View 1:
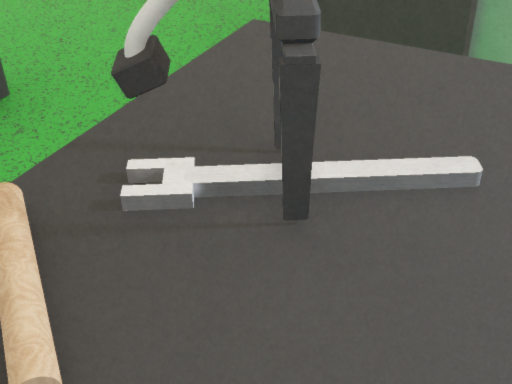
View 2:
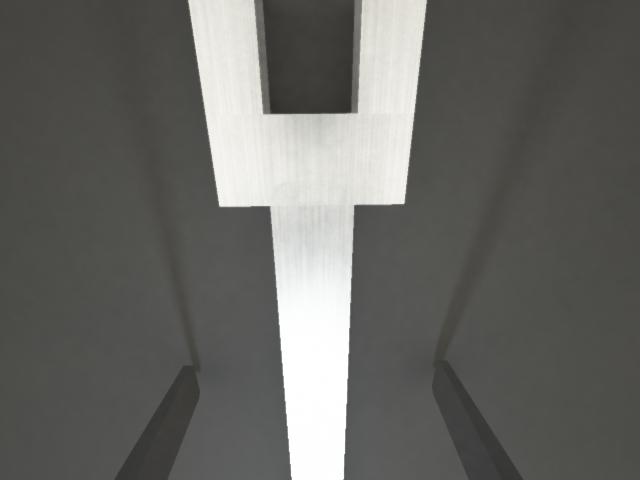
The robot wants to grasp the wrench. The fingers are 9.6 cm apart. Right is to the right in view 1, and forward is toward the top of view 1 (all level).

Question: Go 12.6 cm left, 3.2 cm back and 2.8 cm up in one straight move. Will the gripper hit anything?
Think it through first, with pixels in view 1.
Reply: Path of the gripper's tip: [290, 181] to [115, 177]
Height above the table: 0.4 cm to 3.1 cm
Nothing is in the way.
Answer: No
